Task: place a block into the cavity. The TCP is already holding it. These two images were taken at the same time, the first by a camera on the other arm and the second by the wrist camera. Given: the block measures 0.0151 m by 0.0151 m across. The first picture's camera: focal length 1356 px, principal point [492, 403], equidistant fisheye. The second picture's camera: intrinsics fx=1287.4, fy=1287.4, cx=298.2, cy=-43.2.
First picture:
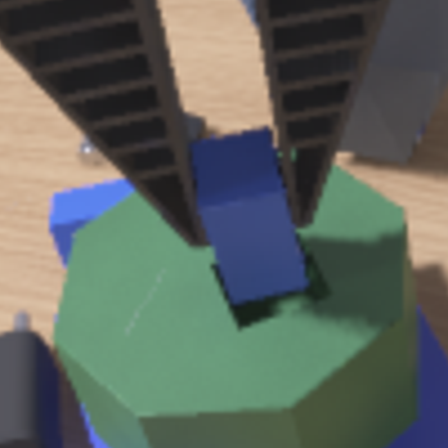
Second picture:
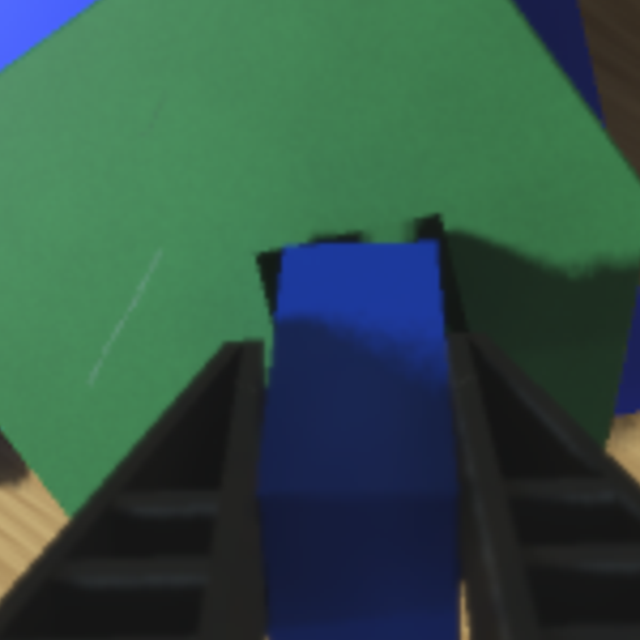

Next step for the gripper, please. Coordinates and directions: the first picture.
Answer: Tilt the block's back end 13° further from the camera, pivoting on its leading end. Turn it 11° anticlockwise, as seen from its back end. Shift the block 2.7 mm nearer to the camera. Then push it straight in.

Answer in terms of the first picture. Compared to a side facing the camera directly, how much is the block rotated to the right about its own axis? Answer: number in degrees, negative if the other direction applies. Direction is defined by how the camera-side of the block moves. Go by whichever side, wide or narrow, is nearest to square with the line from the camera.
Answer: -5
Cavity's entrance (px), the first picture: [270, 279]
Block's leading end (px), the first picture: [264, 263]
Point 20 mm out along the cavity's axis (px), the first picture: [252, 207]
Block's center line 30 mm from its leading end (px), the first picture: [239, 180]
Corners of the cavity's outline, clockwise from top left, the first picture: [209, 263], [300, 231], [333, 295], [238, 330]
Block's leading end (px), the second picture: [362, 305]
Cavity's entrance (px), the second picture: [369, 323]
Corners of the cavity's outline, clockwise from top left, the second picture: [254, 253], [440, 212], [483, 392], [299, 431]
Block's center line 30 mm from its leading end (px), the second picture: [360, 530]
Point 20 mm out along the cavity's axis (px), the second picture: [370, 413]
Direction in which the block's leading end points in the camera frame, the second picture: [0.05, -0.34, 0.94]
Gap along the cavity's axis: 1.9 mm
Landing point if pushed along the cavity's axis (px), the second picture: [362, 298]
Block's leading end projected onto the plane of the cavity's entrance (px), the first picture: [265, 270]

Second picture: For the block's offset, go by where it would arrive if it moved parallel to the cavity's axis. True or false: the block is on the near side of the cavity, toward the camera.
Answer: True

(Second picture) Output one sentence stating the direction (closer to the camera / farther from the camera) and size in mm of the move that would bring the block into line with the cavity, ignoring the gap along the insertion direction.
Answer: Move it 2.6 mm farther from the camera.
